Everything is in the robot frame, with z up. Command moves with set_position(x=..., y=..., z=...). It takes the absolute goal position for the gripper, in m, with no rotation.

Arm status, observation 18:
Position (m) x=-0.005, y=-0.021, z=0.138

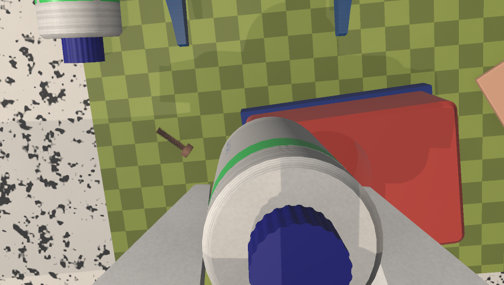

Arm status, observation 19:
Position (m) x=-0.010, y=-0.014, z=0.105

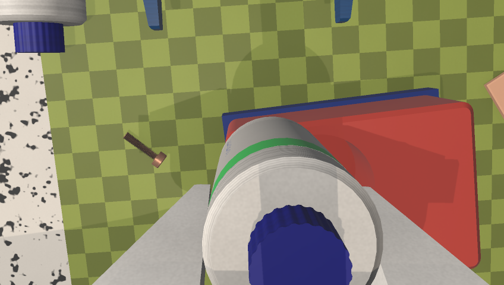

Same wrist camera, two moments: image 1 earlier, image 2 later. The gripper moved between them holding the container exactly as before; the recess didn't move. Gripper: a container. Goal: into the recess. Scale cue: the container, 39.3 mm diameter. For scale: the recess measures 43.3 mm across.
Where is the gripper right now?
x=-0.010, y=-0.014, z=0.105
